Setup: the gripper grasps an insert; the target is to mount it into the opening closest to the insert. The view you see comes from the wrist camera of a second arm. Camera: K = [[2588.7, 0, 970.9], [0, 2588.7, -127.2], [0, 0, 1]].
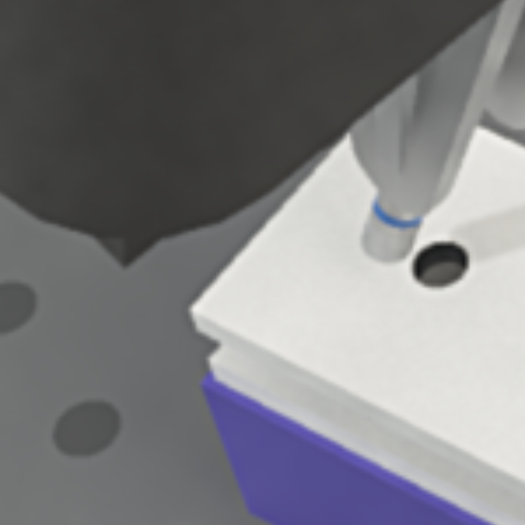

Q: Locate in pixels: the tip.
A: [385, 244]

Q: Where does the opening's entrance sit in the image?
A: [440, 264]

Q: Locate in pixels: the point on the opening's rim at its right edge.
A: [467, 257]

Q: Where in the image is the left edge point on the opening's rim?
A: [412, 272]

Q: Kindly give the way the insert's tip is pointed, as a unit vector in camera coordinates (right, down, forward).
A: [-0.36, 0.71, 0.60]

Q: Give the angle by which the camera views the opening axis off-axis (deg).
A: 37°

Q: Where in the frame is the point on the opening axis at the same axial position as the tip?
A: [433, 238]

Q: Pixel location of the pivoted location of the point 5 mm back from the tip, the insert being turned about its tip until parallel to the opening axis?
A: [378, 215]

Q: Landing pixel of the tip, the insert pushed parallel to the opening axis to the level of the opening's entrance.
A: [392, 270]

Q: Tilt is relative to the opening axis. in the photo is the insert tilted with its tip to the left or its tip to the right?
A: left

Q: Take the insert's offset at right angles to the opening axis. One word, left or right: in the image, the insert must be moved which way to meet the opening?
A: right
